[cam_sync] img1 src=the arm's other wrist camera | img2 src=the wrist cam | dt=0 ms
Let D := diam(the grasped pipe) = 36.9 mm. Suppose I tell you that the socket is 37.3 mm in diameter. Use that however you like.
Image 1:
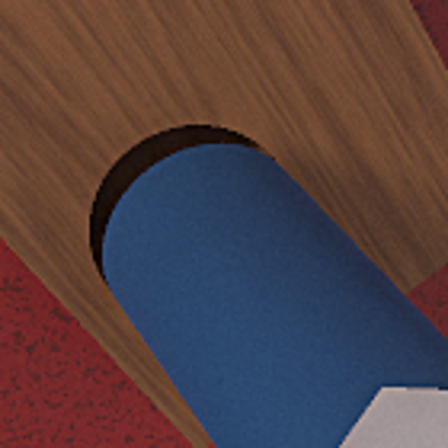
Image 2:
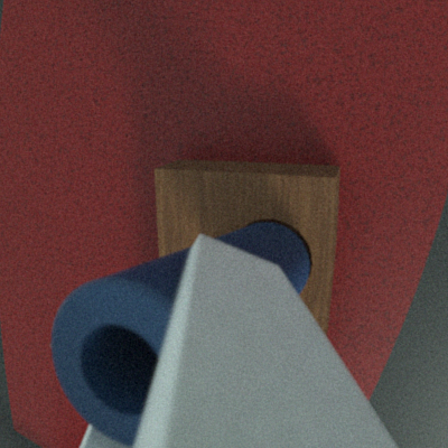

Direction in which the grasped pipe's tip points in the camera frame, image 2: [0.43, -0.03, 0.90]
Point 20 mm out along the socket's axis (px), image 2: (258, 278)
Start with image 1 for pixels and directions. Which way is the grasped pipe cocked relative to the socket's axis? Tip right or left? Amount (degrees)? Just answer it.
Left, 6.0°
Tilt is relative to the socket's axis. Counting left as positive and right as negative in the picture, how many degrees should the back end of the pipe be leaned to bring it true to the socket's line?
6.0°
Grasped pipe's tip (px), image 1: (206, 242)
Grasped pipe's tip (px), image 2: (266, 265)
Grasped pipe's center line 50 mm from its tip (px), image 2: (227, 295)
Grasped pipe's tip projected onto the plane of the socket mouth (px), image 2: (269, 259)
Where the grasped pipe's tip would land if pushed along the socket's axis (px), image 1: (196, 228)
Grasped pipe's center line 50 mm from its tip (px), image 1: (339, 404)
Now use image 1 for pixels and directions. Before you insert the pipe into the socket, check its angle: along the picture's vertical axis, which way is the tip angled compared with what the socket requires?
Up
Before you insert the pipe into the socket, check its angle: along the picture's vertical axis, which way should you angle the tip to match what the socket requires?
Down
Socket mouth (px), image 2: (269, 259)
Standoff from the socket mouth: 6.6 mm
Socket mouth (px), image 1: (196, 228)
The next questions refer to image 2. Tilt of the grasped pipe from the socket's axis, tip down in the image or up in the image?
Down
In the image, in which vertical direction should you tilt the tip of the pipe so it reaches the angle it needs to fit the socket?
Up
